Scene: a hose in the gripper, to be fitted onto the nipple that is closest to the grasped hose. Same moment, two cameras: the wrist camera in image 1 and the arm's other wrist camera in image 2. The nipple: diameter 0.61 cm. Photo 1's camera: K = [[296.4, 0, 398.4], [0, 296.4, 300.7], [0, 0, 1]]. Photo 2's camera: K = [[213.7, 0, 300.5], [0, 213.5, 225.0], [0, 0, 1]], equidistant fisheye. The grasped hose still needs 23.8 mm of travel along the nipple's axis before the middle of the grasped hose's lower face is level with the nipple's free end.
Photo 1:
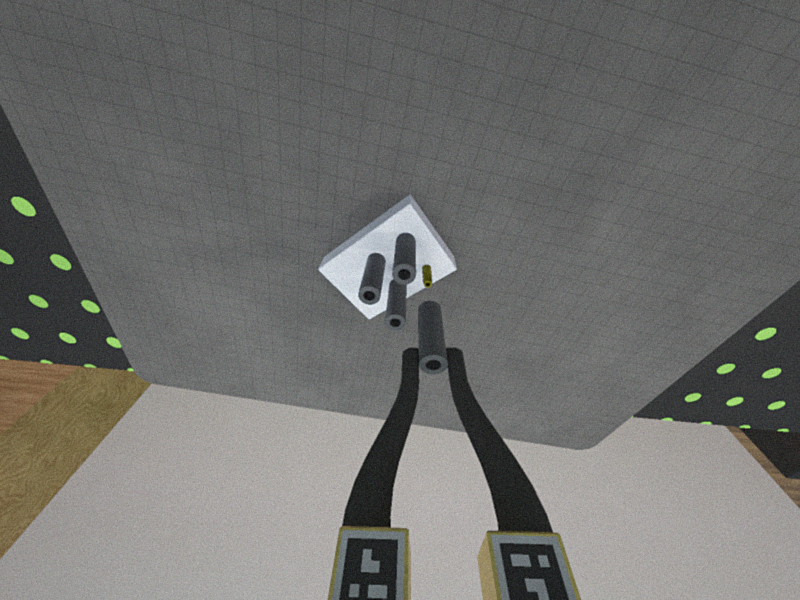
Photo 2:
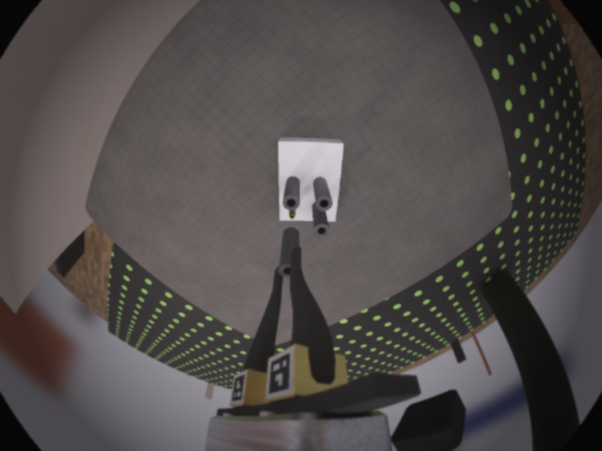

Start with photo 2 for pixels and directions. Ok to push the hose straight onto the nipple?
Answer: Yes. It's lined up and straight, so guide it straight on.
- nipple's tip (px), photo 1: [427, 284]
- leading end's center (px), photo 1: [429, 309]
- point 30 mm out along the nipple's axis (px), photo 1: [430, 317]
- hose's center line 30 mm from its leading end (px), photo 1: [432, 352]
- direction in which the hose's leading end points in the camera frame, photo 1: [0.04, -0.60, 0.80]
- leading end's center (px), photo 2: [291, 233]
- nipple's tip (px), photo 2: [292, 216]
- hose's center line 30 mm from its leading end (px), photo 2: [289, 262]
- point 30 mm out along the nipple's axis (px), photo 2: [290, 239]
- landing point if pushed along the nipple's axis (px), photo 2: [292, 216]
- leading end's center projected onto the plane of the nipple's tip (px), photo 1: [427, 284]
